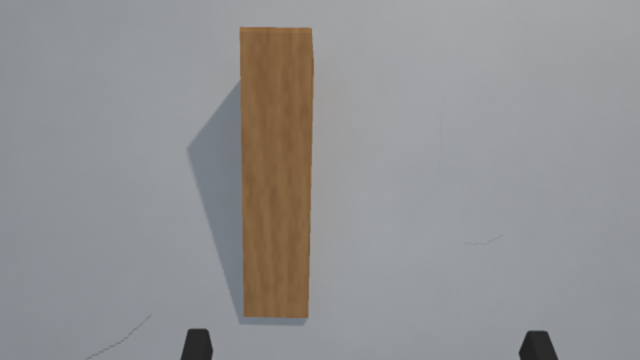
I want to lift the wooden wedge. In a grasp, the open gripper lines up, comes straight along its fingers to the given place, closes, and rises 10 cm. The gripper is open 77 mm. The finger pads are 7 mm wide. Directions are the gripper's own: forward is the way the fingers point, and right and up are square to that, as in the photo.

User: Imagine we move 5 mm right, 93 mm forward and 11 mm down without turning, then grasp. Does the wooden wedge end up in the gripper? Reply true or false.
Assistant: false

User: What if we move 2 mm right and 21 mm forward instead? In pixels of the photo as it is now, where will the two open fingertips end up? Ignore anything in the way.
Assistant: [230, 274] and [505, 276]

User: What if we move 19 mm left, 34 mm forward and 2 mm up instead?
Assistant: [166, 238] and [424, 239]

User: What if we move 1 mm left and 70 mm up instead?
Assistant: [147, 88] and [617, 88]

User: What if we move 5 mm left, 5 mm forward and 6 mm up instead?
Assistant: [193, 305] and [502, 307]

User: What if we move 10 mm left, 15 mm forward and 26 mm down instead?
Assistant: [200, 348] and [454, 349]
